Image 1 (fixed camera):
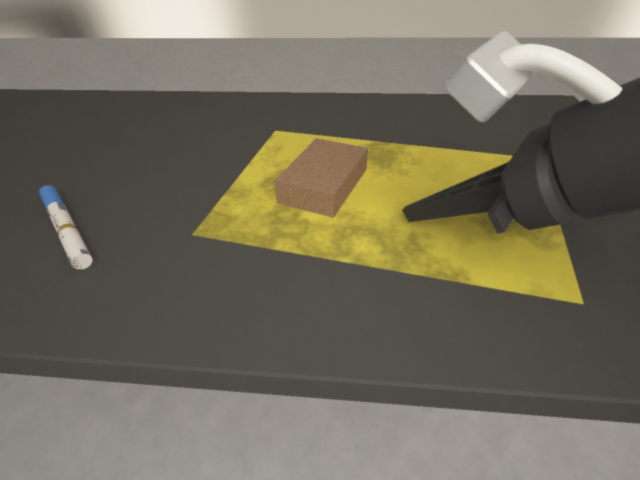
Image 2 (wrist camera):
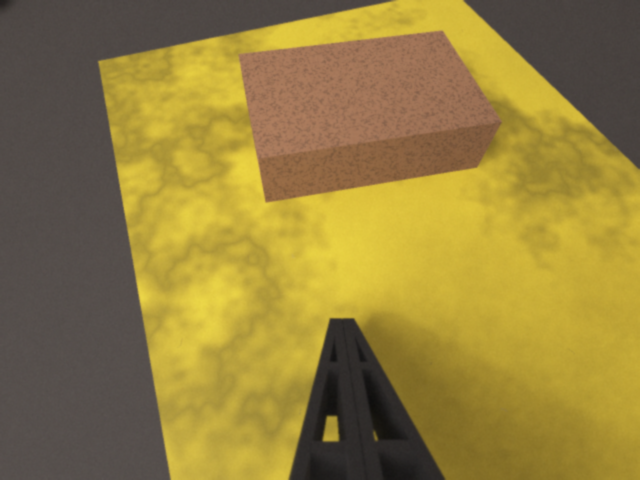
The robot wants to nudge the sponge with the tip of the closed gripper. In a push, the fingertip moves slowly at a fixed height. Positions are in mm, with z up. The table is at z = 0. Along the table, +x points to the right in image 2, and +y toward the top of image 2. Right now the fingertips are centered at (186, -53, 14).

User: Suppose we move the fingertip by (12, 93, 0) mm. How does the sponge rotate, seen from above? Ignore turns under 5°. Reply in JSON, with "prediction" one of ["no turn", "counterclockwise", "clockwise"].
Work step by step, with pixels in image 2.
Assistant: The push goes from (341, 336) to (361, 132).
In image 2, it goes mostly up.
The center of mass is at (359, 111).
The push's line passes through the center of mass.
Pushing up, through the center of mass, slides it with almost no turn.
Answer: {"prediction": "no turn"}

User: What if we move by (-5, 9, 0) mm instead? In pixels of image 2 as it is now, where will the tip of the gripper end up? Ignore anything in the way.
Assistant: (325, 310)

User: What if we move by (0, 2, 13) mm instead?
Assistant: (344, 318)
